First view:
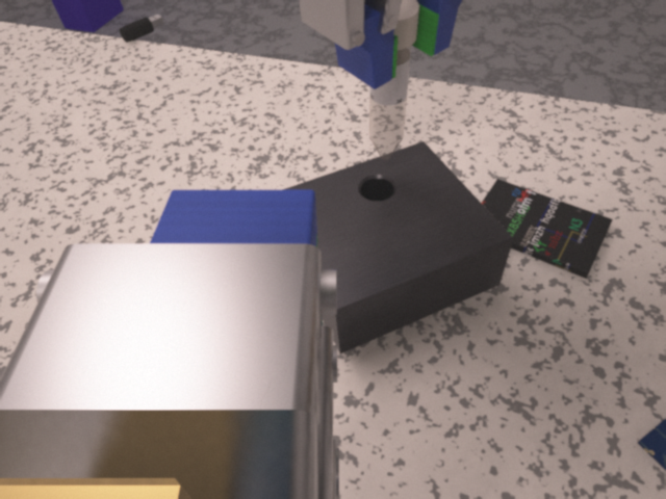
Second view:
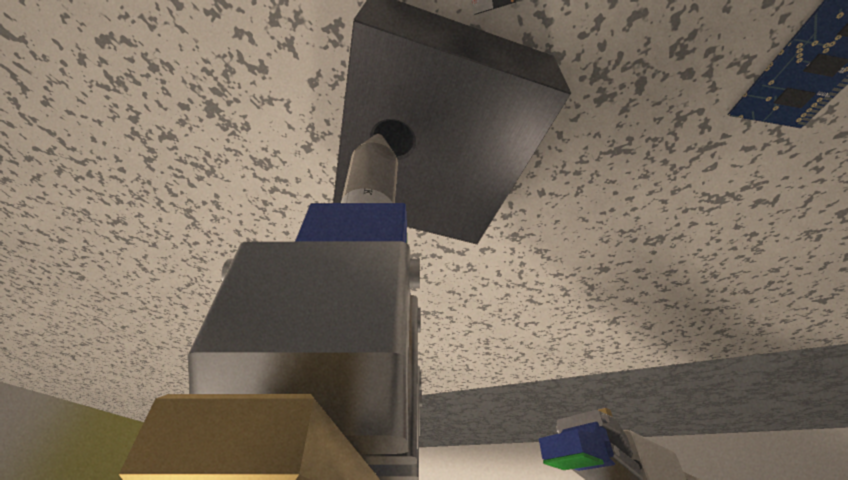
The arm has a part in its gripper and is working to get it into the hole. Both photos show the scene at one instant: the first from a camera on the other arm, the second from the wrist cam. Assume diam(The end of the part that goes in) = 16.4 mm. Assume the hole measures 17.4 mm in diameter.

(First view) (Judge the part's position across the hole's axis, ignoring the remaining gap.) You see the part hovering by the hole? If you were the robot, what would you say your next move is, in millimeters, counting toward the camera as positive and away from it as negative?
+8 mm
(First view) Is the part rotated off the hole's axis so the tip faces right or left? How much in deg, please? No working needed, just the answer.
Left, 1.7 deg
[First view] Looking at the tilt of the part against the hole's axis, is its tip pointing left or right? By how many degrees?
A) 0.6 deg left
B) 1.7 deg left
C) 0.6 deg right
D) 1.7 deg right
B
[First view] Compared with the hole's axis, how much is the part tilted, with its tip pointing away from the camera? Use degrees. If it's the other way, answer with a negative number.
4.3
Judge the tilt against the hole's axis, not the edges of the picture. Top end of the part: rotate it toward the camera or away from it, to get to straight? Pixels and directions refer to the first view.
Away
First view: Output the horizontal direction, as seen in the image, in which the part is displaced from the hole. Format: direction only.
right
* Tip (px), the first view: (385, 157)
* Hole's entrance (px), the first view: (377, 187)
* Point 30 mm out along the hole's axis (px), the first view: (377, 139)
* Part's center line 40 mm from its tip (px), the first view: (388, 89)
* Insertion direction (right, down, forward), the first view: [0.06, 0.64, 0.76]
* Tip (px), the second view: (378, 138)
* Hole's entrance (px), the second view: (393, 140)
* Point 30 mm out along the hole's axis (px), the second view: (381, 185)
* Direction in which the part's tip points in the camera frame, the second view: [0.00, -0.76, 0.65]
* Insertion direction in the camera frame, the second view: [0.07, -0.74, 0.67]
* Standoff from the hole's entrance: 13 mm
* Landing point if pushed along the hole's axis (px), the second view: (383, 121)
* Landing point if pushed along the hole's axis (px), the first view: (384, 176)
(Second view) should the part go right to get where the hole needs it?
yes
